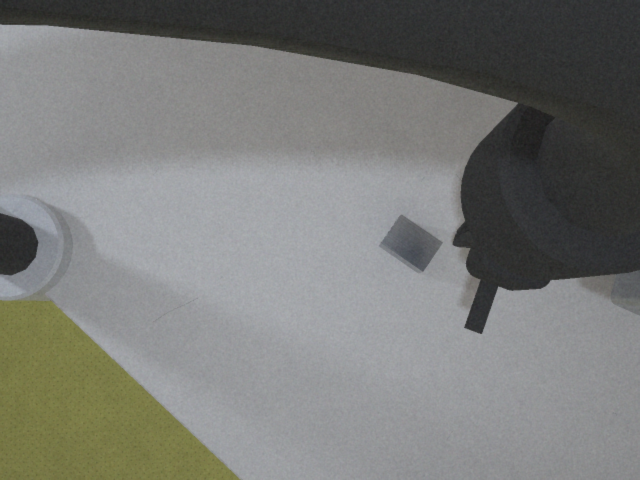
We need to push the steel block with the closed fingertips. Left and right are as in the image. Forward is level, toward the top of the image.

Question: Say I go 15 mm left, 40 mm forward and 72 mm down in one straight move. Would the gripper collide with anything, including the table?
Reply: No
